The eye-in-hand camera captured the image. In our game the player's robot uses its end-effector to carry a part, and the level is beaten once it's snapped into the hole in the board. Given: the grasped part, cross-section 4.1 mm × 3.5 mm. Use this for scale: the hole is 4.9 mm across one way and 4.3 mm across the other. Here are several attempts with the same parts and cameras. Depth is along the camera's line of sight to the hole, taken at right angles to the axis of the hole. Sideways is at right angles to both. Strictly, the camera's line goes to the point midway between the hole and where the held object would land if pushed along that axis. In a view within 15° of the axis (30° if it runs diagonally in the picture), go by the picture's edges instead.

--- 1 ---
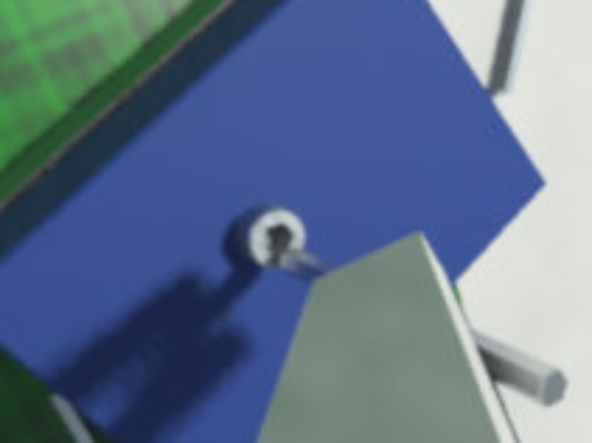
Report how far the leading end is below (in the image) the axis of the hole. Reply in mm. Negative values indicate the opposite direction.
1.9

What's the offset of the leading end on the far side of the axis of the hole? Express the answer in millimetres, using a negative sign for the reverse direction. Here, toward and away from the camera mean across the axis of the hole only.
2.4

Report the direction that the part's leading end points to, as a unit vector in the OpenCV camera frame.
[-0.55, -0.21, 0.81]

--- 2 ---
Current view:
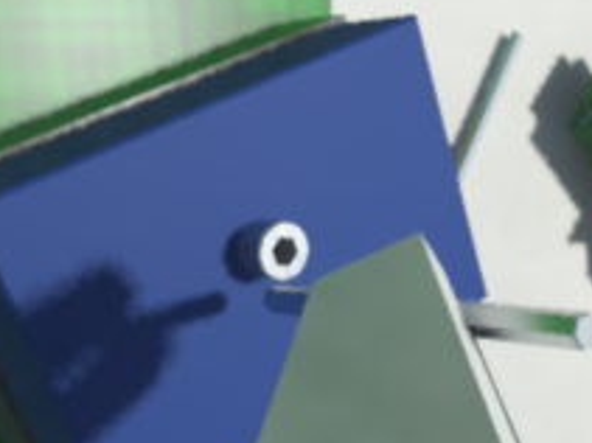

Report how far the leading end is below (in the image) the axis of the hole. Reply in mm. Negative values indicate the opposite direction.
7.2

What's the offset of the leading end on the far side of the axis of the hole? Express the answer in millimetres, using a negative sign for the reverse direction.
-2.3

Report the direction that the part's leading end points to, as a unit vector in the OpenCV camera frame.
[-0.65, -0.01, 0.76]

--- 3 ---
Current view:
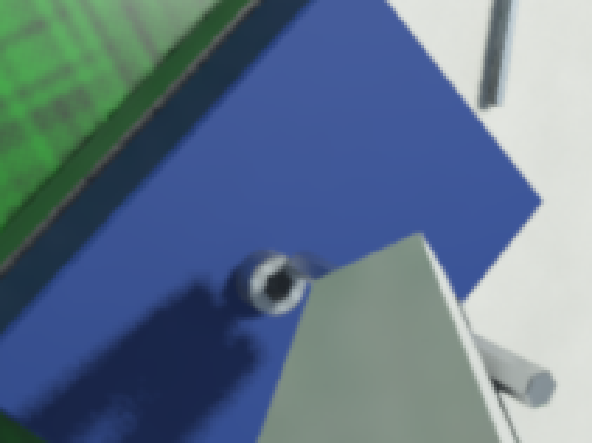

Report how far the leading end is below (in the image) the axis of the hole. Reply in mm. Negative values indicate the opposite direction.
-4.5

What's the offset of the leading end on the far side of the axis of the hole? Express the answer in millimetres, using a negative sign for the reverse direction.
1.3

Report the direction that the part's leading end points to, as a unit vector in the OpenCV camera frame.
[-0.50, -0.21, 0.84]

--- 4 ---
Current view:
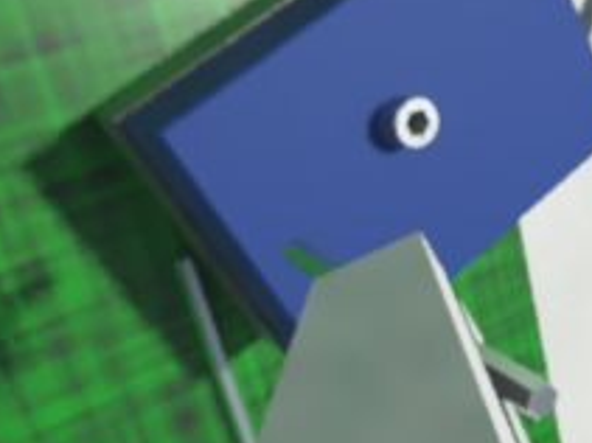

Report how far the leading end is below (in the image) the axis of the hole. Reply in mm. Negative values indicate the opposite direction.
24.8

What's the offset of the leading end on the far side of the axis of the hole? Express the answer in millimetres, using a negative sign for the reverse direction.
-23.5

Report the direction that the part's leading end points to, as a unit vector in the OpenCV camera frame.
[-0.52, -0.26, 0.81]

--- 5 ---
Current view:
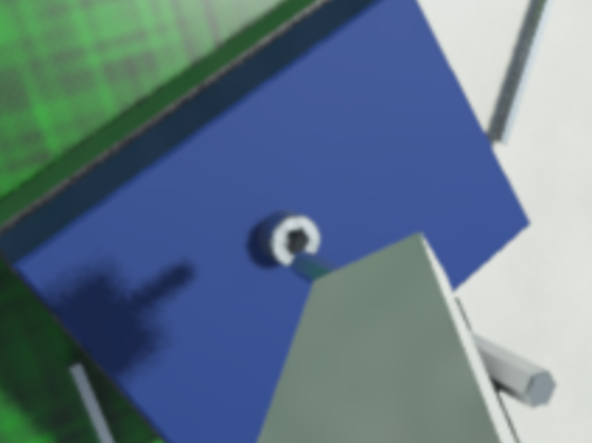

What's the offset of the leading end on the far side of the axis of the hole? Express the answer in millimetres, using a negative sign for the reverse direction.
-6.9

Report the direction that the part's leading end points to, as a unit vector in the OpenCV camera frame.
[-0.50, -0.21, 0.84]

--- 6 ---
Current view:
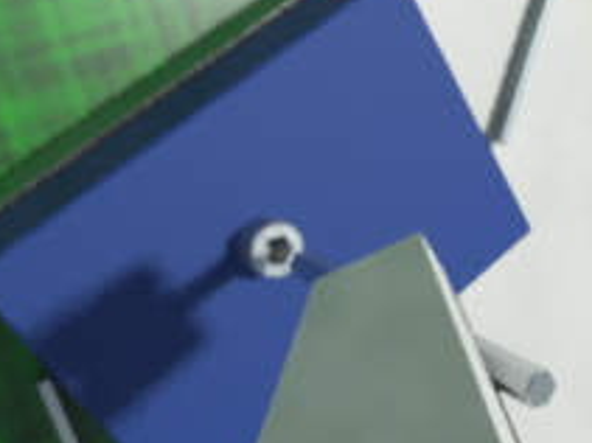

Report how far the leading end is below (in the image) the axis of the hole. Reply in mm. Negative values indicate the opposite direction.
0.0

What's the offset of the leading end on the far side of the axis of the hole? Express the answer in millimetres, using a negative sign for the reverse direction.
0.0

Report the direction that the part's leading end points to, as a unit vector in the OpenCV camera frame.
[-0.50, -0.21, 0.84]

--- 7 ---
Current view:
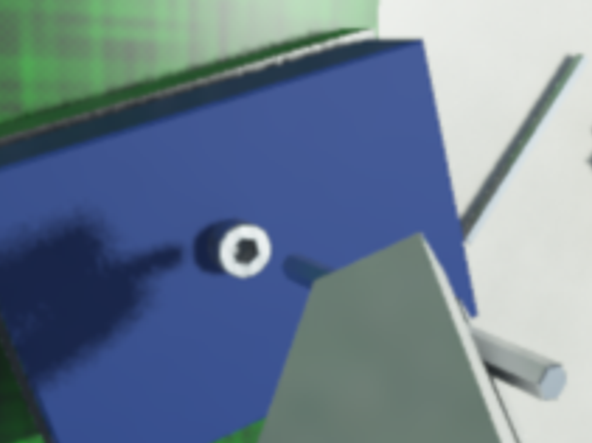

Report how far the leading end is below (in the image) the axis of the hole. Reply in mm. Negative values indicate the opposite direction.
-1.6

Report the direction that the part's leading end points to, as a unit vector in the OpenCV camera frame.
[-0.54, -0.19, 0.82]

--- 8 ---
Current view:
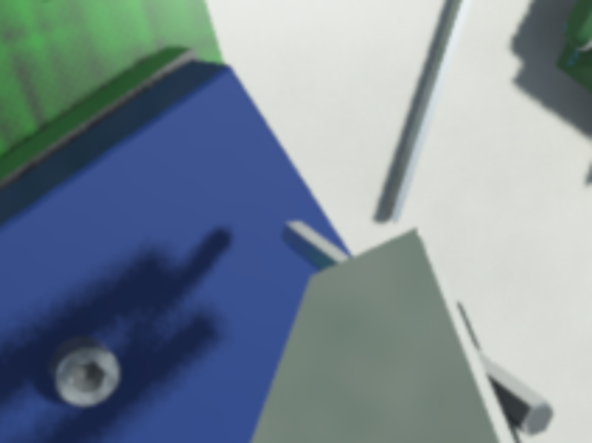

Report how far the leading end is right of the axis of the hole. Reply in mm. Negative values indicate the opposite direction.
28.4

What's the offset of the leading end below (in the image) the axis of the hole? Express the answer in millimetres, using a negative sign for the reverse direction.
-19.9

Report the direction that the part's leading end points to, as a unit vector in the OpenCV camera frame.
[-0.52, -0.34, 0.78]
